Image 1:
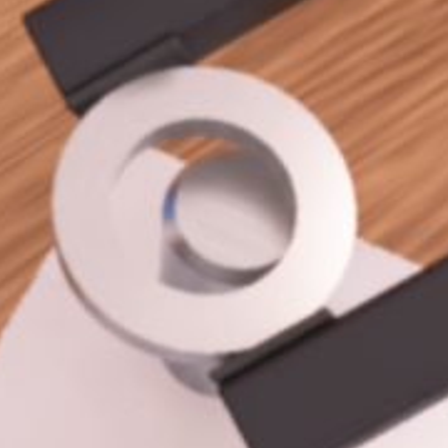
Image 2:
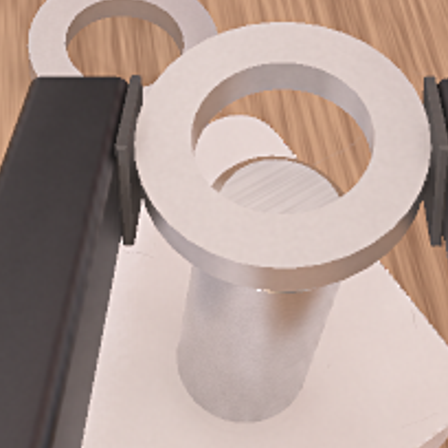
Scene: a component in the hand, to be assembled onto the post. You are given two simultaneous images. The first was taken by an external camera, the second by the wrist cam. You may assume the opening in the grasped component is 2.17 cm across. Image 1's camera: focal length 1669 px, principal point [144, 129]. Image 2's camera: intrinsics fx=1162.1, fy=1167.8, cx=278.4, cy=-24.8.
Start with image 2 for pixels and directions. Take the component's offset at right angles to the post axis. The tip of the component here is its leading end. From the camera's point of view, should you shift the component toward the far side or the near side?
The near side
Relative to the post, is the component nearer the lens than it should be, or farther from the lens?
Farther
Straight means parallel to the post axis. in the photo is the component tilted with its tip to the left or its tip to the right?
right
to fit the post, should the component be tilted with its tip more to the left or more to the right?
left
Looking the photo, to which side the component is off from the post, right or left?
Left
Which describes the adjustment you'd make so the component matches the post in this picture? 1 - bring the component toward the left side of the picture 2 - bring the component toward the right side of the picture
2
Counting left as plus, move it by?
-1.5 mm
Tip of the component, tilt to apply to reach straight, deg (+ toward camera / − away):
2°
